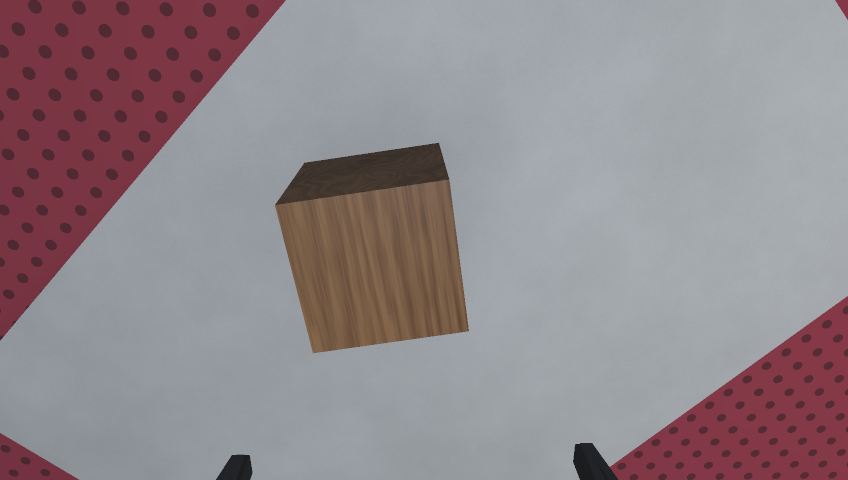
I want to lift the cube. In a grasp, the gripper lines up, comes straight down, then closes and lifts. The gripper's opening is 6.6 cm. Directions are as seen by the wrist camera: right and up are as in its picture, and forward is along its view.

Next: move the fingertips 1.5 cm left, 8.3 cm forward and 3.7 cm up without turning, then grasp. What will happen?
It's held firmly, and lifts cleanly.

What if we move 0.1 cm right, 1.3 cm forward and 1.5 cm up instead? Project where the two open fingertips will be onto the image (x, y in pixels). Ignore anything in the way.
[272, 375] and [562, 366]

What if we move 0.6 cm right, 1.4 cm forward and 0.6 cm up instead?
[299, 414] and [585, 405]
